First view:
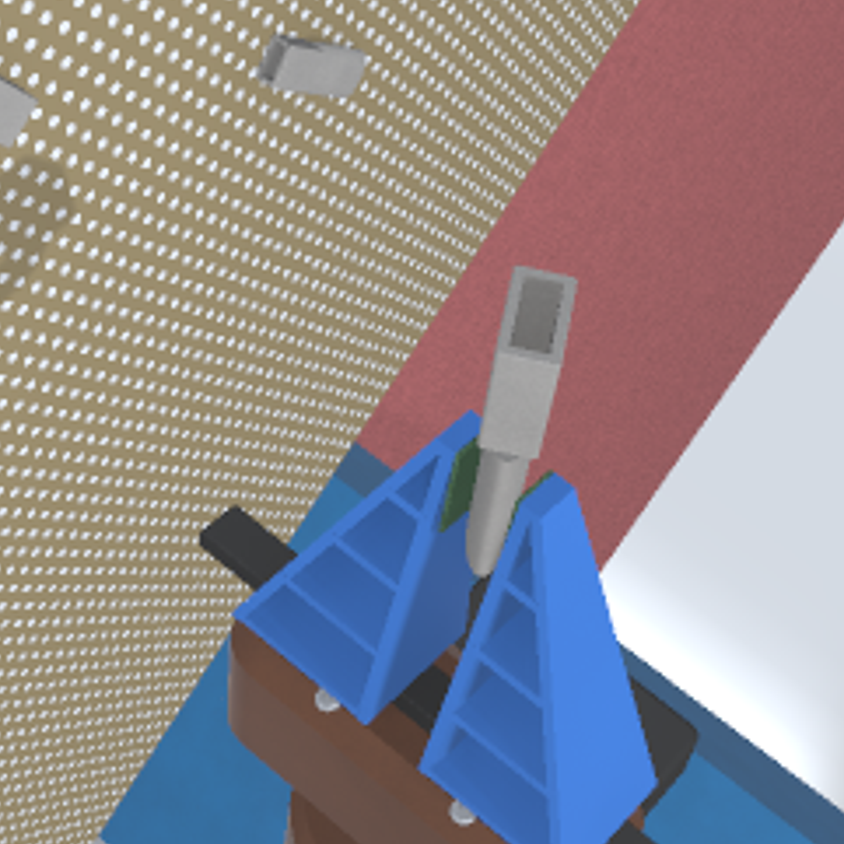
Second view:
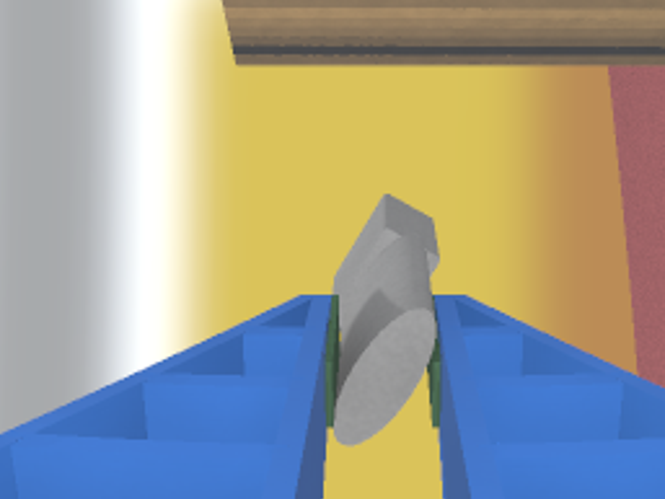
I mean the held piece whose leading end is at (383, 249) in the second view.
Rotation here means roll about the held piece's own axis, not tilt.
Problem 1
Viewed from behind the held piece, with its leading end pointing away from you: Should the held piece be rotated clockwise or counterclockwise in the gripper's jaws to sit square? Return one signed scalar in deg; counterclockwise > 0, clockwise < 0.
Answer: 30

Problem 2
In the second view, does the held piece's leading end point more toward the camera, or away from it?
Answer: Away
